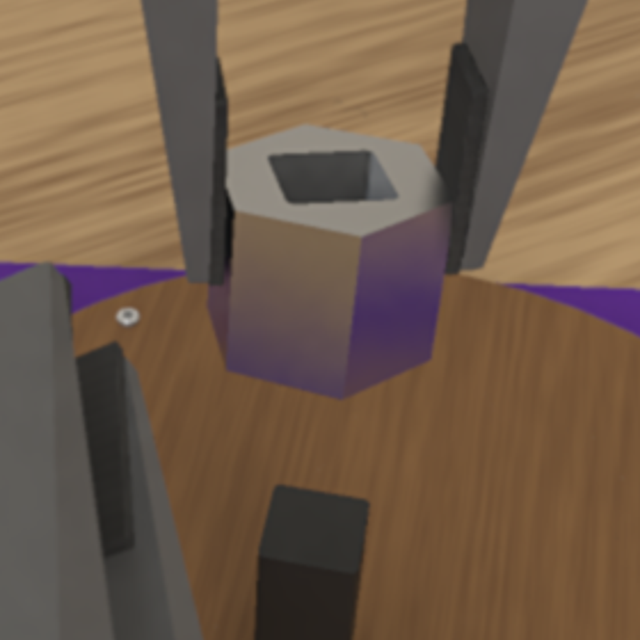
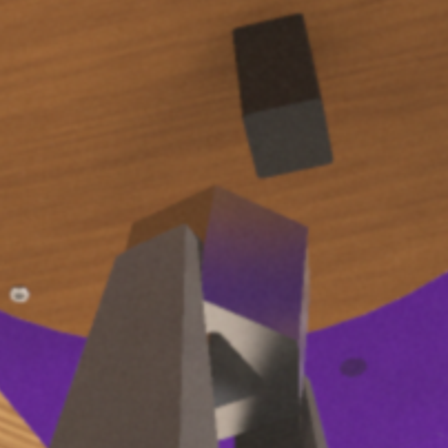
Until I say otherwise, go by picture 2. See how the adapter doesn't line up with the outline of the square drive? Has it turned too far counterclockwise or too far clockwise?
counterclockwise
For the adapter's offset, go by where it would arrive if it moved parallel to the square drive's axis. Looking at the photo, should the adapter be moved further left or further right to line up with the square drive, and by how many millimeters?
Further right, 12.2 mm
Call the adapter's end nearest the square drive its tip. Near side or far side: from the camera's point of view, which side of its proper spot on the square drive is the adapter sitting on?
Far side
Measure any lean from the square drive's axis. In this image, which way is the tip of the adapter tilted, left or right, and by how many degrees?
Right, 9.6 degrees
